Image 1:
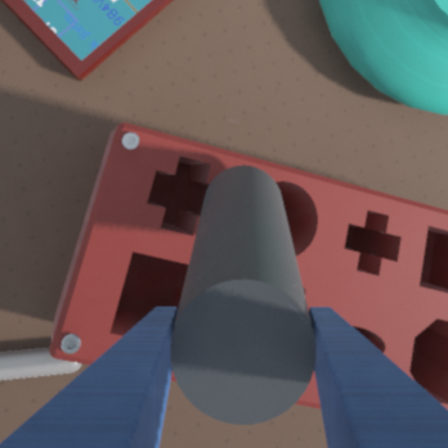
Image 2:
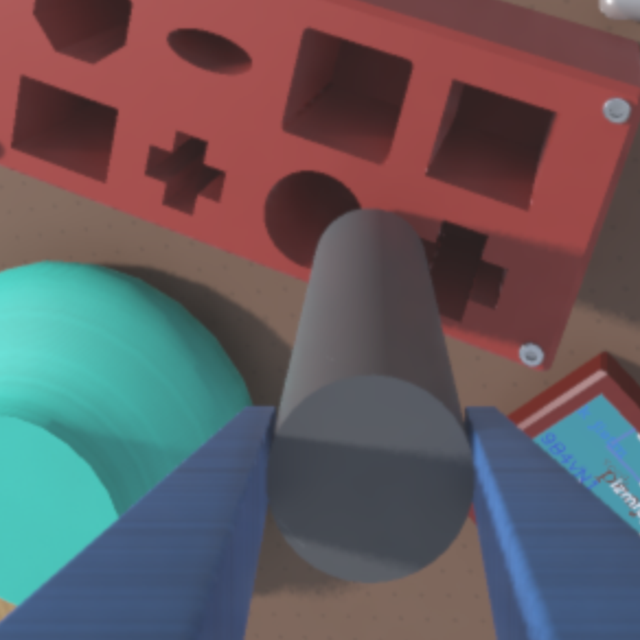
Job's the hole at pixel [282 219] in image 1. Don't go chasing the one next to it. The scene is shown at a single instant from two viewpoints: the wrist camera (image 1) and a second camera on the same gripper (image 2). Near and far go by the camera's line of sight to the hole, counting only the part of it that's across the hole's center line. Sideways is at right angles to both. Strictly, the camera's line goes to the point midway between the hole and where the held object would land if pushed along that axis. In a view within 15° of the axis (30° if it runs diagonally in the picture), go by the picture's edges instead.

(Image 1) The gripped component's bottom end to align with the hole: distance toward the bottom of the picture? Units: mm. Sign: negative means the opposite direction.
2.1
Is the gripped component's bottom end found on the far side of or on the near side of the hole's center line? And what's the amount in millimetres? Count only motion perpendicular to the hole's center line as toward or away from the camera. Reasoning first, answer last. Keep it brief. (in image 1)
Image 1: tip at (243, 204), hole at (282, 219)
Image 2: tip at (370, 263), hole at (313, 220)
Let g be the gap along the axis, d the offset away from image 1's camera, and s the offset downward in image 1
s ≈ -2.1 mm
In image 1 it looks -13.6 mm out along the axis: 0.33 g + 0.94 d + 0.01 s = -13.6
In image 2 it looks -0.1 mm out along the axis: 0.53 g + 0.3 d - 0.79 s = -0.1
Solving: g = 6.1 mm, d = -16.6 mm
=> Near side, 16.6 mm
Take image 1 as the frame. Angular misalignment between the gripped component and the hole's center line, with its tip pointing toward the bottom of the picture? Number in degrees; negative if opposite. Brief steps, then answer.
Tip at (243, 204)
50 mm back along its center line: (243, 261)
If it were straight, that would be at (295, 215)
The difference has a component of 57.5 px toward the bottom of the picture
At about 4.25 px/mm, that's 57.5 / 4.25 = 13.5 mm
Its back end leans asin(13.5 / 50) = 16° that way, so its tip points toward the top of the picture
=> -16
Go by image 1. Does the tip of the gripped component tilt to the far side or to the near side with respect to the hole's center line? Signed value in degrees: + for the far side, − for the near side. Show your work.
Tip at (243, 204)
50 mm back along its center line: (243, 261)
If it were straight, that would be at (295, 215)
The difference has a component of 38.1 px to the near side
At about 3.87 px/mm, that's 38.1 / 3.87 = 9.8 mm
Its back end leans asin(9.8 / 50) = 11° that way, so its tip points to the far side
=> 11
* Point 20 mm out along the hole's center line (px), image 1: (303, 225)
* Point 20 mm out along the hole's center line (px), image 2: (284, 260)
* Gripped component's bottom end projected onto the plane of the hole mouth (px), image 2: (377, 251)
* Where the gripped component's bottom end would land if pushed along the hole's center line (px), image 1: (238, 203)
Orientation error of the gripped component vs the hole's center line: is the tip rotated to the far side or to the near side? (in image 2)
Far side
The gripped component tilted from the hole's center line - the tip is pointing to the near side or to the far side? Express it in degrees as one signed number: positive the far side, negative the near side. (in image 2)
19
